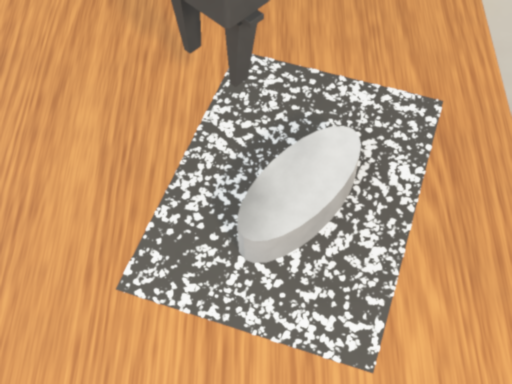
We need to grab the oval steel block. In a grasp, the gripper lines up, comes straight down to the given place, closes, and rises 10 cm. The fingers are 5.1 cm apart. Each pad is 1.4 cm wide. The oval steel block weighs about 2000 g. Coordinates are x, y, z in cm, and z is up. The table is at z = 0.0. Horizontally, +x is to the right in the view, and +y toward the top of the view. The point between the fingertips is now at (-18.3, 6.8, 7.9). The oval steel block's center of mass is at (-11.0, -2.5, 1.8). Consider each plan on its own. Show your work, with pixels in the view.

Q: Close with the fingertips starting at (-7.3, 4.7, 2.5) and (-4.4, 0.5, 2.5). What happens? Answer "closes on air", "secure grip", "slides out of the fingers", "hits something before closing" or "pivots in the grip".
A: Open fingertips: (338, 123) and (374, 160)
Their height above the table: 2.5 cm
Way in: clear.
The fingers overlap it by 1.1 cm from their tips.
They meet a corner or a slope.
That's too steep for friction to hold.
Answer: slides out of the fingers

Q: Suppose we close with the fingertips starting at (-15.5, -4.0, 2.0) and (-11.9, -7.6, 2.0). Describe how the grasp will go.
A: Open fingertips: (247, 206) and (291, 242)
Their height above the table: 2.0 cm
Way in: a finger hits the oval steel block at (243, 199).
Answer: A finger hits the oval steel block on the way in.
